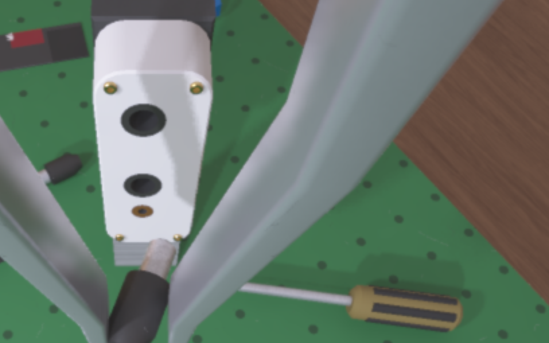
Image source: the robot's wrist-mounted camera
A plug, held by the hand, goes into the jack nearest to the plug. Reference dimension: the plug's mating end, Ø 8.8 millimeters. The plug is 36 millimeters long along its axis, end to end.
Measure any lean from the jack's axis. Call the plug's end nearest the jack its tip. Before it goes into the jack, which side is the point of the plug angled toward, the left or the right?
It's angled toward the right.
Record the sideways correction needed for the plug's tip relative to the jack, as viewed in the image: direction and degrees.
Left, 19°
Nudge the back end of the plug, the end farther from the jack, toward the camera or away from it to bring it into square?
Away from it
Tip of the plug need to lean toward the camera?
Yes
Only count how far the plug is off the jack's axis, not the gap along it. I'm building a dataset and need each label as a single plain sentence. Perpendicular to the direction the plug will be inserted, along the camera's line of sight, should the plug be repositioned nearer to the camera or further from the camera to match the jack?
It should be repositioned nearer to the camera.
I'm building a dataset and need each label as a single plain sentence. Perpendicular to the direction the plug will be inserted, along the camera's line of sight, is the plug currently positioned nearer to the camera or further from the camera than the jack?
It is positioned further from the camera.
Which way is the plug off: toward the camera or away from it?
Away from the camera, 3.3 mm.
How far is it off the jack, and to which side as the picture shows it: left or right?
6.1 mm to the right
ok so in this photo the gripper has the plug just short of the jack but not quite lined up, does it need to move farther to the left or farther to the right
farther to the left
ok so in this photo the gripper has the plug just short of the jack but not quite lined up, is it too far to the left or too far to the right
too far to the right
